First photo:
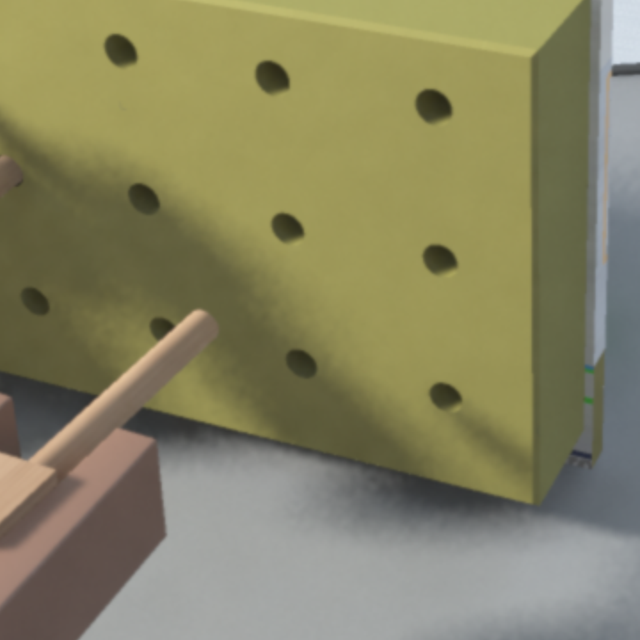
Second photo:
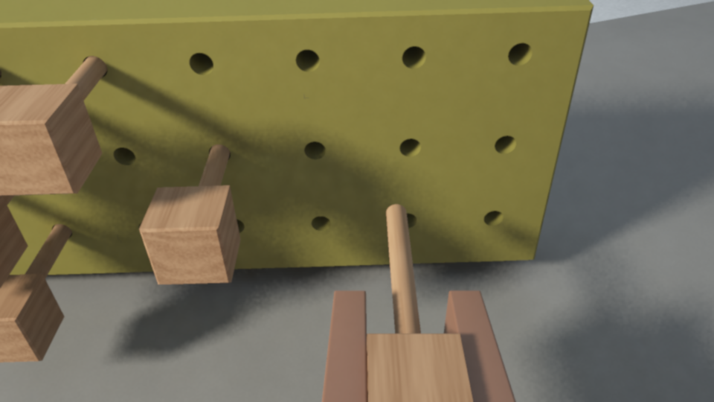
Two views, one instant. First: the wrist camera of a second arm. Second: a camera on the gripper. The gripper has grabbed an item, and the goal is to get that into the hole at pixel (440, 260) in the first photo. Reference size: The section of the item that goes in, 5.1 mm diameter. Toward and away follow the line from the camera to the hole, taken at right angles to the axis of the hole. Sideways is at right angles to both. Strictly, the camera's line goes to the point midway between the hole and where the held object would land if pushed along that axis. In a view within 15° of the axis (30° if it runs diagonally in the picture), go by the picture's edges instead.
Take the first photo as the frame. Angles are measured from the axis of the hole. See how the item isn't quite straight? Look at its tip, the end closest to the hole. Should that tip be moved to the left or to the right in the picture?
Left
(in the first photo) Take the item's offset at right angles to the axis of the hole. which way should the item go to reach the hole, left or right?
right
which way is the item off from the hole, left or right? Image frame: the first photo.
left
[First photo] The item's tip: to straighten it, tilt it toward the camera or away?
Toward, by 2°.
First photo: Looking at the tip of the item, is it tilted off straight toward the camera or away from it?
Away
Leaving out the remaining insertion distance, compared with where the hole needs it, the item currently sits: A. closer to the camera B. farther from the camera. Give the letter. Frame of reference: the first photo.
B
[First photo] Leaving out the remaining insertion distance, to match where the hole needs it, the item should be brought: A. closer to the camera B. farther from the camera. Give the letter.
A
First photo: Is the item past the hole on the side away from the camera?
Yes
